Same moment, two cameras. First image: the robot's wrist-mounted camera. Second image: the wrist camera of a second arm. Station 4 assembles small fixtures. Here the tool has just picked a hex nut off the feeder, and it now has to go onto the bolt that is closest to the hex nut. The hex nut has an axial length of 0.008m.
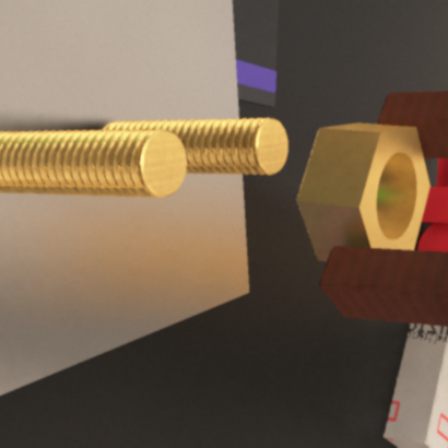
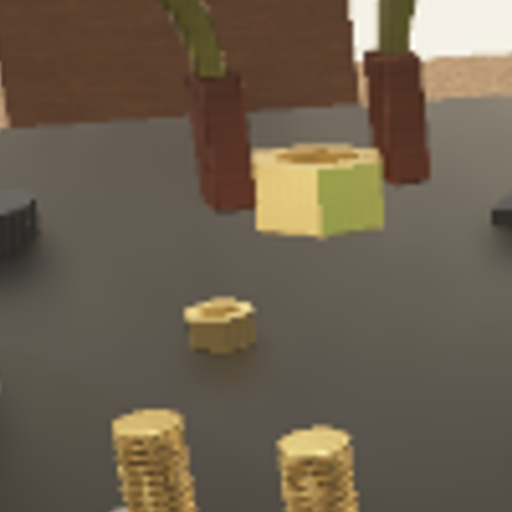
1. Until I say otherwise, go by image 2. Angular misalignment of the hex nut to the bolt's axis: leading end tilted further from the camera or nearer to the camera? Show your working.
If it were straight, the hex nut would be seen about 75° from end-on
It's seen about 78° from end-on
Its tail end leans 78 - 75 = 3° further from the camera, so its leading end points nearer to the camera
=> Nearer

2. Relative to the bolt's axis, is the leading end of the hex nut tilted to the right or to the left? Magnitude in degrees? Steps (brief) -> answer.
Leading end at [320, 222]
10 mm back along its center line: [316, 144]
If it were straight, that would be at [311, 145]
The difference has a component of 4.8 px to the right
At about 7.93 px/mm, that's 4.8 / 7.93 = 0.6 mm
Its tail end leans asin(0.6 / 10) = 3° that way, so its leading end points to the left
=> Left, 3°
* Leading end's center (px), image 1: [336, 189]
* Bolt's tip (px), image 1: [165, 163]
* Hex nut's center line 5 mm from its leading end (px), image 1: [372, 193]
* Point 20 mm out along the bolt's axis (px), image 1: [283, 164]
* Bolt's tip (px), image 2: [313, 440]
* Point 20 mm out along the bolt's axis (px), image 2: [295, 300]
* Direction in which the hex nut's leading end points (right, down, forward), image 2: [-0.01, 0.93, 0.36]
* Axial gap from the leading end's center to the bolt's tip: 30.0 mm
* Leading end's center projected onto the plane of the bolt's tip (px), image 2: [345, 436]
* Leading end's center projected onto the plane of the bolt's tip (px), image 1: [150, 185]
